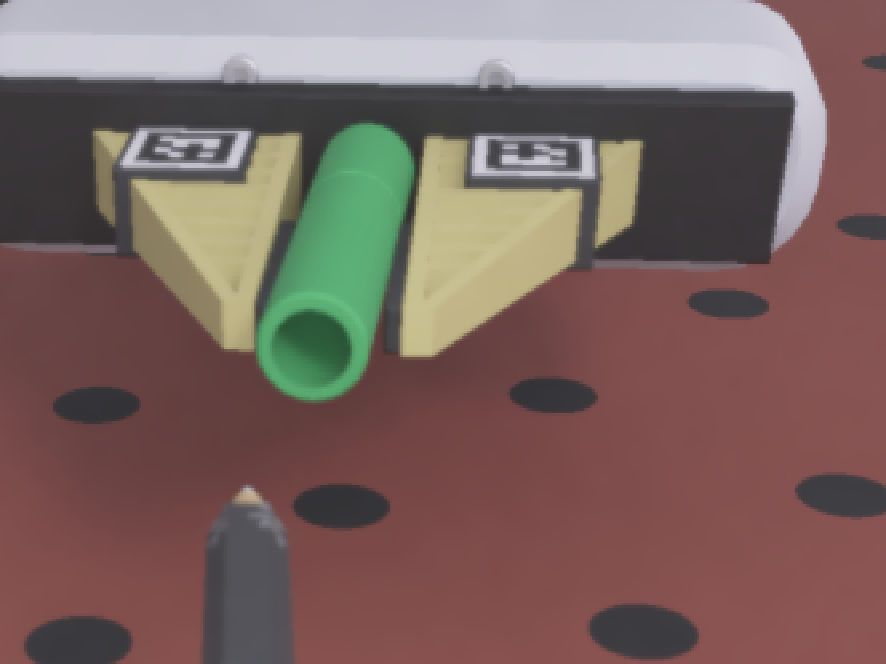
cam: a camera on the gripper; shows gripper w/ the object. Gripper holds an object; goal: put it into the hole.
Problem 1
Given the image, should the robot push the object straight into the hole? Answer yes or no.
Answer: No. Swing the object's tail end 7 deg to the left and 7 deg further from the camera, pivoting on its leading end. Shift the object 2 mm to the right and 9 mm nearer to the camera. Then push it straight in.
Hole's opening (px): (311, 349)
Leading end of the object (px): (247, 490)
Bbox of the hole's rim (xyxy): [271, 309, 351, 387]
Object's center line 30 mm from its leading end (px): (247, 619)
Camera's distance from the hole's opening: 20.8 cm
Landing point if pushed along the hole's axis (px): (270, 421)
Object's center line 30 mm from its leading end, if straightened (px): (197, 641)
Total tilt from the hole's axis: 10 deg
